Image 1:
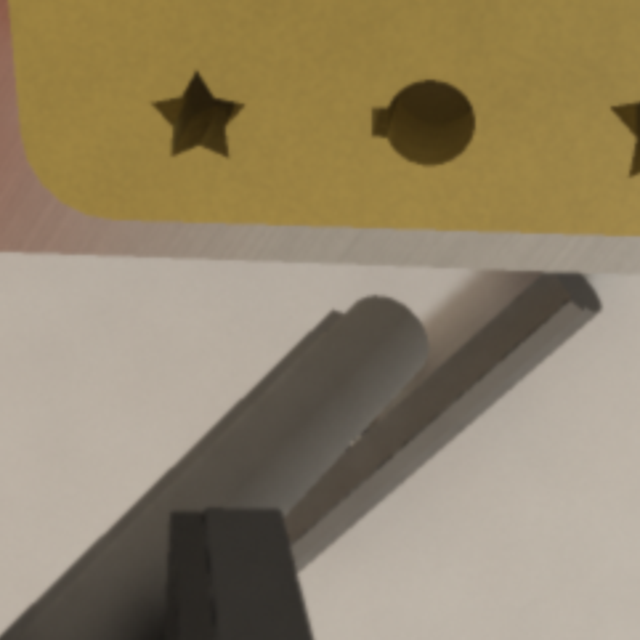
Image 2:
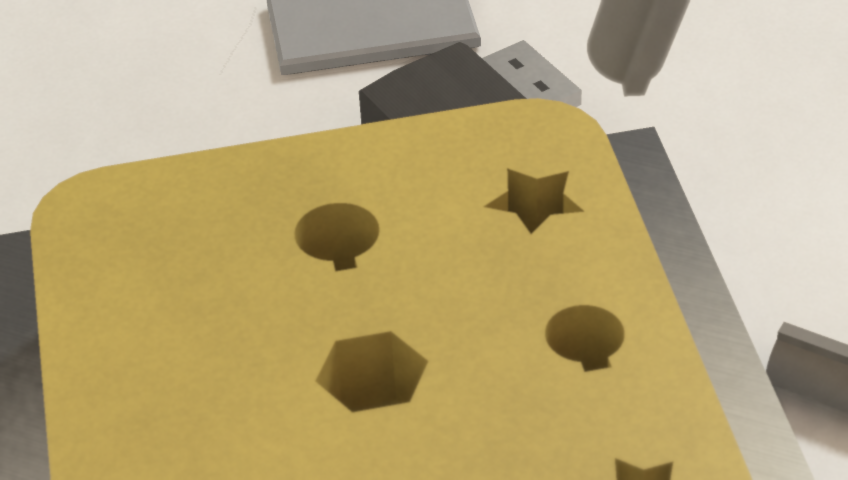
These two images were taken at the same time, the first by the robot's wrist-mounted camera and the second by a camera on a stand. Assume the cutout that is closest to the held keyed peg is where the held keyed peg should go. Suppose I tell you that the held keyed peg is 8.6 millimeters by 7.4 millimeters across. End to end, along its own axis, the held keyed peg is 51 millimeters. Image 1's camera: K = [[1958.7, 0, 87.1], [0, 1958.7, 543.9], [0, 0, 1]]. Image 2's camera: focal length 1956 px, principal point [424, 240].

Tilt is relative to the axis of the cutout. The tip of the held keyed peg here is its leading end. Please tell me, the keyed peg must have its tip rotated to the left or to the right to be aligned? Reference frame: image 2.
To the right.
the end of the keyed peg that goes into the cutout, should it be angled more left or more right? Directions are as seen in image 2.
right
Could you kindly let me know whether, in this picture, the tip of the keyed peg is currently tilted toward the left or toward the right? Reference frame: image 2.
The tip is tilted toward the left.
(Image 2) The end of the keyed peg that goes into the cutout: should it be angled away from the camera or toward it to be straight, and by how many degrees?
Toward the camera, 19.4°
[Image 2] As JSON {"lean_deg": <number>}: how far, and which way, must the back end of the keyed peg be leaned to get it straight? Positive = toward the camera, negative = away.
{"lean_deg": -19.4}
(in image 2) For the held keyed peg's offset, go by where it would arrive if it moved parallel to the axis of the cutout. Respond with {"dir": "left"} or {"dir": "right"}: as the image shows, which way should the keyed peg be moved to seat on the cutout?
{"dir": "left"}
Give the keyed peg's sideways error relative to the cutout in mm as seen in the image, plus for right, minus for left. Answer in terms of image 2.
+3 mm
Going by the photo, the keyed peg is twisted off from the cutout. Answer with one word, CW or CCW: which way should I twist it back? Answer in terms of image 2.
CCW
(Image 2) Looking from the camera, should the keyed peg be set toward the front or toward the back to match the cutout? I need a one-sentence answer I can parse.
It should be set toward the front.
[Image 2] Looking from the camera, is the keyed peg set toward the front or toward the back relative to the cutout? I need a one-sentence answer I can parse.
It is set toward the back.
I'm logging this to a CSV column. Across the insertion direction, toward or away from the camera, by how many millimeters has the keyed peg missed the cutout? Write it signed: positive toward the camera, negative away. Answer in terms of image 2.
-1
